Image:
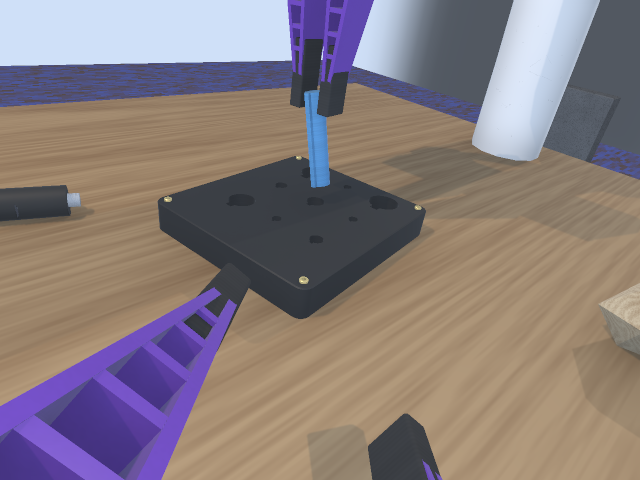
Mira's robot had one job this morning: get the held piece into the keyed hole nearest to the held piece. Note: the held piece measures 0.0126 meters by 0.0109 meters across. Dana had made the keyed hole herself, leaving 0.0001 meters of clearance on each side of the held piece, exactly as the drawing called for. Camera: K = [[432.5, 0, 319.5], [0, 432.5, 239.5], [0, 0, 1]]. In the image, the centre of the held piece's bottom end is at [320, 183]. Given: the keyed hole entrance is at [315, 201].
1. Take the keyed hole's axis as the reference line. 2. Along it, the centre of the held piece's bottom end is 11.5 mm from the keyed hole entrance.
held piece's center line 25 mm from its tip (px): [318, 141]
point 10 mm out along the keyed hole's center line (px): [317, 186]
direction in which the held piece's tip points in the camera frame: [0.06, 0.90, 0.44]
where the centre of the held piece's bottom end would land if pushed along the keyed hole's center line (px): [318, 201]
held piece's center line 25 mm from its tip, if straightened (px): [326, 143]
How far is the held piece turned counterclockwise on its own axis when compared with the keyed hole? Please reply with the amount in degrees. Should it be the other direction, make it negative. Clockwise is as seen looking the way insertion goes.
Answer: 0.0
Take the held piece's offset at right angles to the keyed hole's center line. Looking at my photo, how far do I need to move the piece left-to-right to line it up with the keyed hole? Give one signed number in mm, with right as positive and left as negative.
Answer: -2 mm
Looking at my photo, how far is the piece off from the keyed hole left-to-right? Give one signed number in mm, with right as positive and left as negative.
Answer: +2 mm
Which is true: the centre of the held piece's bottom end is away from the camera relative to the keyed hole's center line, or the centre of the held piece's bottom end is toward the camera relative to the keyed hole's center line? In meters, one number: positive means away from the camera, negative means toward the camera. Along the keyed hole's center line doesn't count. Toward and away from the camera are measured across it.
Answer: 0.001
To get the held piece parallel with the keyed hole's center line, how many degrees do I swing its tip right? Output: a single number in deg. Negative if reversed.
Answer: -11.0
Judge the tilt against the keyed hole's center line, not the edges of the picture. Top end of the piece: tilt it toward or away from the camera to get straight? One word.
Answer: toward
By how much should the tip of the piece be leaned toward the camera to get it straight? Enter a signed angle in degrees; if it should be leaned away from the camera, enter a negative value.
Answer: -4.7°
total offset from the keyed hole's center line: 0.002 m
